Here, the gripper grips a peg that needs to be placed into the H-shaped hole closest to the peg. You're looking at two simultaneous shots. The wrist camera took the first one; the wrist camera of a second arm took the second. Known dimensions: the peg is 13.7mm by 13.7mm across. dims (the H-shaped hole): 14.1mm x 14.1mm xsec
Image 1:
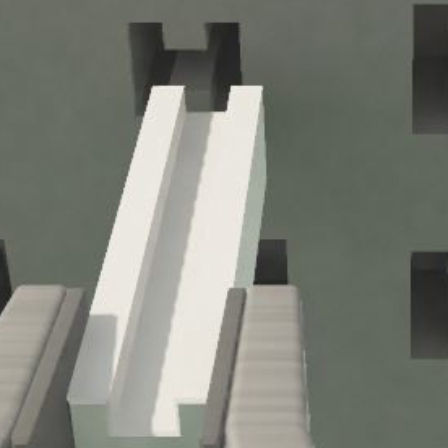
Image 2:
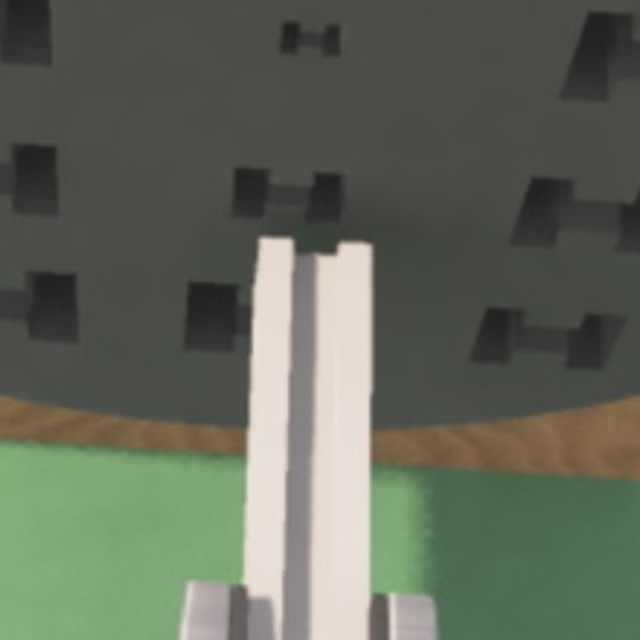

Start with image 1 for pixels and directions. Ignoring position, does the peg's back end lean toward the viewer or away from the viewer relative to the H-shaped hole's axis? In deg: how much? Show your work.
Tip at (210, 131)
50 mm back along its center line: (157, 400)
If it were straight, that would be at (156, 409)
The difference has a component of 9.0 px toward the viewer
At about 7.64 px/mm, that's 9.0 / 7.64 = 1.2 mm
Its back end leans asin(1.2 / 50) = 1° that way, so its tip points away from the viewer
So: toward, 1°
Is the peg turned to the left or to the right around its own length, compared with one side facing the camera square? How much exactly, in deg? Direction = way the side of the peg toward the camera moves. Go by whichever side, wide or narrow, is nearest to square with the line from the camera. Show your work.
Across its tip, its midline runs from (157, 131) to (264, 130)
Square to the camera, that would run from (157, 121) to (263, 140)
So it's rolled about 13° to the left
So: left, 13°
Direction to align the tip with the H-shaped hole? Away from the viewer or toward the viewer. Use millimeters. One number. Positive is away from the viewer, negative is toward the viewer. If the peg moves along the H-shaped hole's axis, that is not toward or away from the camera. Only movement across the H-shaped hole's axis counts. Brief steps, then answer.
Image 1: tip at (210, 131), H-shaped hole at (186, 70)
Image 2: tip at (312, 264), H-shaped hole at (288, 197)
Let g be the gap along the axis, d the offset away from image 1's camera, and s the offset to the right in image 1
s ≈ 4.6 mm
In image 1 it looks 6.8 mm out along the axis: 0.52 g + 0.85 d - 0.02 s = 6.8
In image 2 it looks 8.3 mm out along the axis: 0.89 g + 0.43 d + 0.13 s = 8.3
Solving: g = 6.7 mm, d = 4.0 mm
So: -4.0
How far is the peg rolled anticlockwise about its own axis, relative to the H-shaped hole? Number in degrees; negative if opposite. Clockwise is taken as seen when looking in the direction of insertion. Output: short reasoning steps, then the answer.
Across its tip, its midline runs from (157, 131) to (264, 130)
Matched to the H-shaped hole, that would run from (157, 131) to (264, 130)
So it's rolled about 0°
So: 0
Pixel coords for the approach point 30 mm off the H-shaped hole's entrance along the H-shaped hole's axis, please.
(154, 207)
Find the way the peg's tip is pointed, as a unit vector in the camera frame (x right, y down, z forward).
[0.00, -0.46, 0.89]
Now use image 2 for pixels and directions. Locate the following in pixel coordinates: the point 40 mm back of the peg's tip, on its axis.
(304, 573)
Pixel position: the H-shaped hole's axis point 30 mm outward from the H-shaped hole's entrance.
(280, 422)
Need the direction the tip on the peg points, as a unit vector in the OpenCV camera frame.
[0.05, -0.82, 0.57]
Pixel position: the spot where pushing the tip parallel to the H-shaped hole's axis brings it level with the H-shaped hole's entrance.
(313, 216)
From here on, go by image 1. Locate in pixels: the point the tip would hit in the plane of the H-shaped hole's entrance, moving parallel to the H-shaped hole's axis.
(216, 103)
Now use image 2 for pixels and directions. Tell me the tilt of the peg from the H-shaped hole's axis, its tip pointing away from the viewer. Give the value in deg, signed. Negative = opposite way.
+1
